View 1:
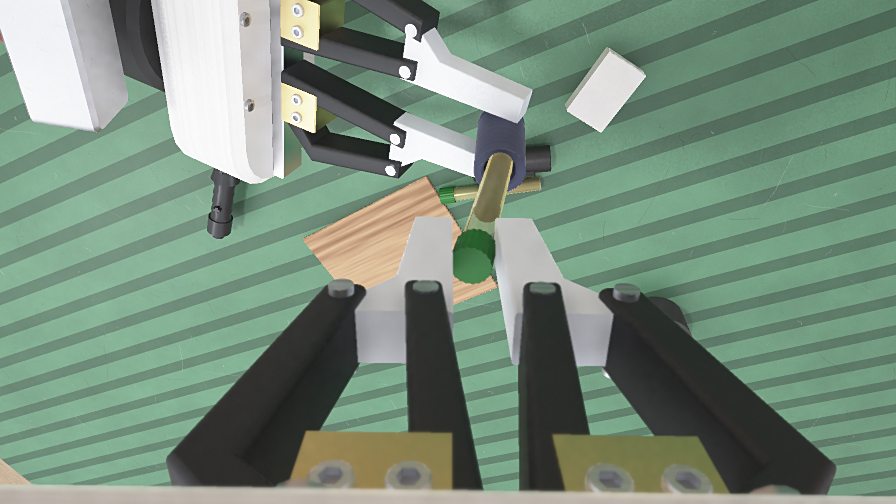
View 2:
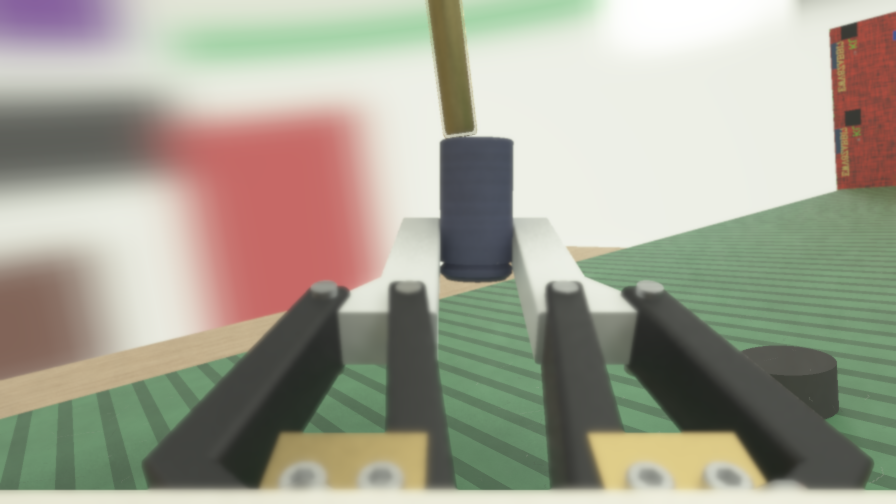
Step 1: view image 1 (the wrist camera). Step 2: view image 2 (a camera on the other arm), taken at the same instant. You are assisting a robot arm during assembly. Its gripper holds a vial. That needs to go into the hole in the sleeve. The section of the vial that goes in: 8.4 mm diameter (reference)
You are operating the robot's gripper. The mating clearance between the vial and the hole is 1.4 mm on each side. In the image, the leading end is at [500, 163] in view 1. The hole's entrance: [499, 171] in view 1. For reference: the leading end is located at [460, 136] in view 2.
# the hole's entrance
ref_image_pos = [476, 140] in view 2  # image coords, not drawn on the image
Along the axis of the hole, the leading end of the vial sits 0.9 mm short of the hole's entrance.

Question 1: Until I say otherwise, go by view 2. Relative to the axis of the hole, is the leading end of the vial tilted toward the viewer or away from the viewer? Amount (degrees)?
Away, 8°
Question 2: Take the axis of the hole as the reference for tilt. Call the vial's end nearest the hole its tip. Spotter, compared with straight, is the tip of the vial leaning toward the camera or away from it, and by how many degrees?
Away from the camera, 8°
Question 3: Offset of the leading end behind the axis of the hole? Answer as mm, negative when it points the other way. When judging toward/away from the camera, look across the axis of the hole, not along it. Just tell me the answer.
-0.7
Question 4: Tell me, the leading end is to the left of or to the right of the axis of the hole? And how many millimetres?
Left, 3.9 mm
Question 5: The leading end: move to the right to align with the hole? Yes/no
Yes
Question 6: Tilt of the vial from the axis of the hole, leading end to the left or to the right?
Right
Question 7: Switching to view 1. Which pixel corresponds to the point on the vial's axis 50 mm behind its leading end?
[478, 237]
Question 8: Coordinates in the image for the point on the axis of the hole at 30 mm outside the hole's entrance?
[497, 226]
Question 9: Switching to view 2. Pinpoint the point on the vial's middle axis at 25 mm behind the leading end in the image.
[446, 26]
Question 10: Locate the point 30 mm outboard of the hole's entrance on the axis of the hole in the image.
[477, 12]
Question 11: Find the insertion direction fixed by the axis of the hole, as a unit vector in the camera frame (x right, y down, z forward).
[0.00, 1.00, 0.09]
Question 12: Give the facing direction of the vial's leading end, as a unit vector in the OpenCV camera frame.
[0.13, 0.97, 0.23]
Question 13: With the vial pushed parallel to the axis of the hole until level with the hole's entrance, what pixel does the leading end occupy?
[460, 140]
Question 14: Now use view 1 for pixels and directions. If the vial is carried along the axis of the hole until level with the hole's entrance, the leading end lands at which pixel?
[500, 161]
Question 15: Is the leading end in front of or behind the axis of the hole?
In front
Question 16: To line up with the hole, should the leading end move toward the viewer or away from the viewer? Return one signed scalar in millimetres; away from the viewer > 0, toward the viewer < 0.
3.9
